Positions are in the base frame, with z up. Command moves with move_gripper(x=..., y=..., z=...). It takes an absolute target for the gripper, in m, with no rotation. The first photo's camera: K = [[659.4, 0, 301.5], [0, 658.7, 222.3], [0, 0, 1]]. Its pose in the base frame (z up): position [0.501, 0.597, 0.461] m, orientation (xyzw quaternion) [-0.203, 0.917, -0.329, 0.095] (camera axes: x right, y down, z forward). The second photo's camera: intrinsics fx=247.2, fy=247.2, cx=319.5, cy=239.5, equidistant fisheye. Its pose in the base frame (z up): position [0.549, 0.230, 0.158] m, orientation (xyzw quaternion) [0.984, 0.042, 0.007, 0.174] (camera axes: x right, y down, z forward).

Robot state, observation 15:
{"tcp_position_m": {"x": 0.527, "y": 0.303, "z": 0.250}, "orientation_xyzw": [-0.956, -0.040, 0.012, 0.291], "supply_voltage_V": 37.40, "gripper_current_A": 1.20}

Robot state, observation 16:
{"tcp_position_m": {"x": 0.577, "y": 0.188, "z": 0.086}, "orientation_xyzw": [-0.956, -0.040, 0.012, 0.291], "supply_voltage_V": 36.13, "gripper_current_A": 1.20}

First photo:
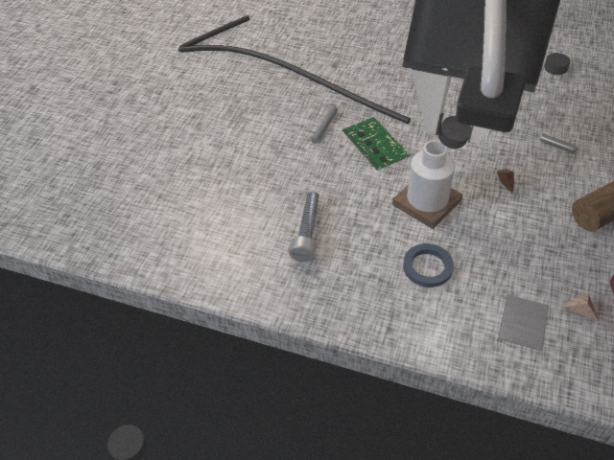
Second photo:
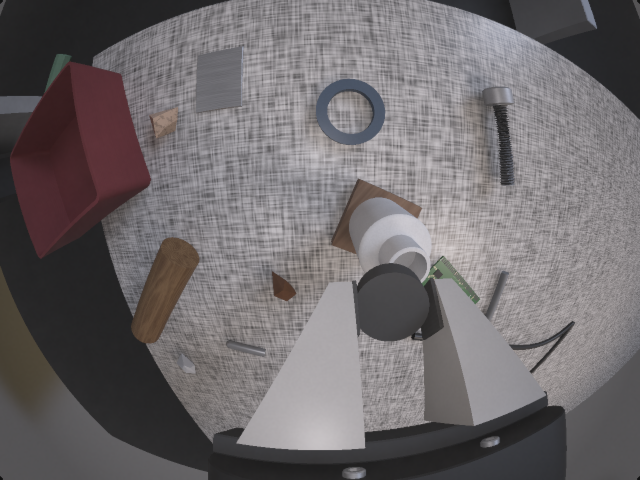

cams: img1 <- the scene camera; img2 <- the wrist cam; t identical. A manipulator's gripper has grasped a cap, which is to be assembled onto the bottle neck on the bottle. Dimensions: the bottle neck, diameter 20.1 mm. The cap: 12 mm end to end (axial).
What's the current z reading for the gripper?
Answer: 0.086 m
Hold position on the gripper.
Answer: move_gripper(x=0.577, y=0.188, z=0.086)
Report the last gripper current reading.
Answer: 1.20 A
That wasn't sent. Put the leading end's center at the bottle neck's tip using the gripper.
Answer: move_gripper(x=0.589, y=0.193, z=0.072)
